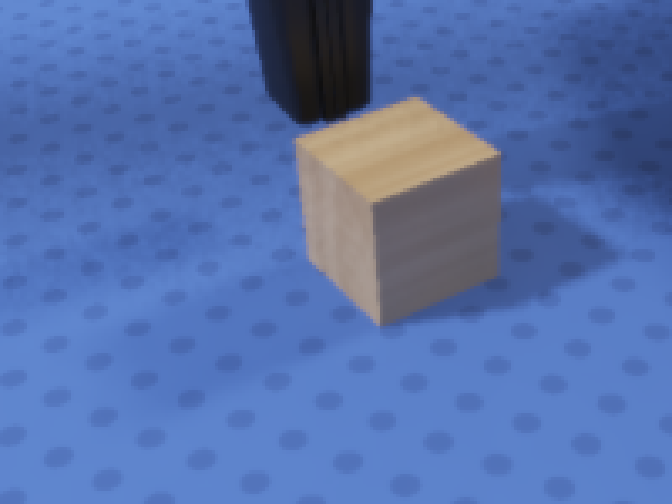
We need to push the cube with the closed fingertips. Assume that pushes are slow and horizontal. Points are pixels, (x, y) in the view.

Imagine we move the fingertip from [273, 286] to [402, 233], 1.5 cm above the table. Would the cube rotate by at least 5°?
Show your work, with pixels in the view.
In the view, it goes mostly right.
The center of mass is at [399, 208]. Projected to the push's height, it's at [398, 196].
The push's line passes below the center of mass.
Pushing right, below the center of mass, turns it counterclockwise.
Answer: Yes.
